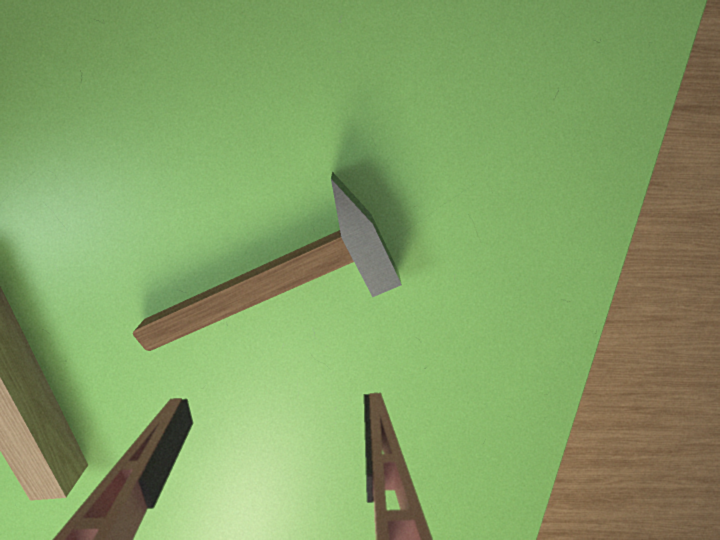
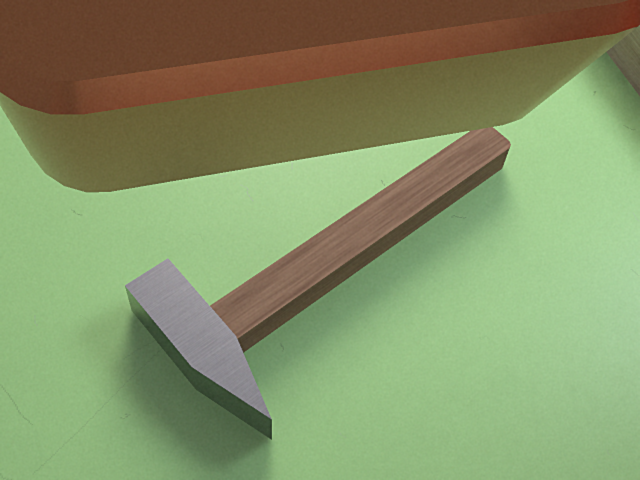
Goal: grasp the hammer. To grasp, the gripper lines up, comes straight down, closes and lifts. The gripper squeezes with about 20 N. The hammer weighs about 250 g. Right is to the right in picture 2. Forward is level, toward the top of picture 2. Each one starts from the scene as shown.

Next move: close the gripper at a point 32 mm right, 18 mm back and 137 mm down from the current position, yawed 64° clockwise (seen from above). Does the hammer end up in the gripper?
No.

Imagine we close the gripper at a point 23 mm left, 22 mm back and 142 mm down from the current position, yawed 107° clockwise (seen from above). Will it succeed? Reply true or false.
true

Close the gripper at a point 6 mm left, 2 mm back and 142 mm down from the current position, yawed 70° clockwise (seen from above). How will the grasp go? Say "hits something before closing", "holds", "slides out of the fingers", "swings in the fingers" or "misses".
holds

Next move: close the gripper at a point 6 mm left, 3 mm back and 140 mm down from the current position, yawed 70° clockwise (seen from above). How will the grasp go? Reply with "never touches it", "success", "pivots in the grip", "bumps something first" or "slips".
success

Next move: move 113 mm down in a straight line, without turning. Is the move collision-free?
Yes.

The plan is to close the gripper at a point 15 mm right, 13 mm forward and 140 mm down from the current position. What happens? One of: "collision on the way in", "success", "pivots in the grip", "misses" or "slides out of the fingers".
collision on the way in

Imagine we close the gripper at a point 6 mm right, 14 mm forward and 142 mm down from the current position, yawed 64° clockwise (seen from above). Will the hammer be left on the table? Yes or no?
No

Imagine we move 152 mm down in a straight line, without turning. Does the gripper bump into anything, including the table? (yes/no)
yes

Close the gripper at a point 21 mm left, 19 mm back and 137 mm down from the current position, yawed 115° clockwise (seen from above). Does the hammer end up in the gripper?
Yes.

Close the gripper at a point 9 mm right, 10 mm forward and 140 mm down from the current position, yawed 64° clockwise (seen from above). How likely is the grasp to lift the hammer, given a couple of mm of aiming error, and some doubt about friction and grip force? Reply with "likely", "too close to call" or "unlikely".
likely

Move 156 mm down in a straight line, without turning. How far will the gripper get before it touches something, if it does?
About 129 mm
